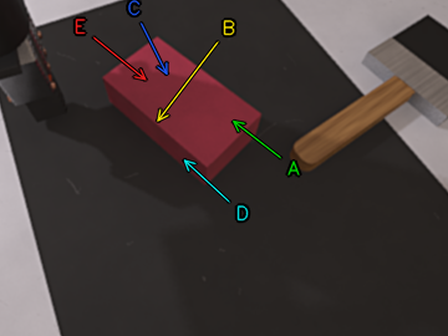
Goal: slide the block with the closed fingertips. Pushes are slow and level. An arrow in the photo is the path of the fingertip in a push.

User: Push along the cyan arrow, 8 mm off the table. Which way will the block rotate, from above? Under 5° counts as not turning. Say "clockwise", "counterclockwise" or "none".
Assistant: clockwise
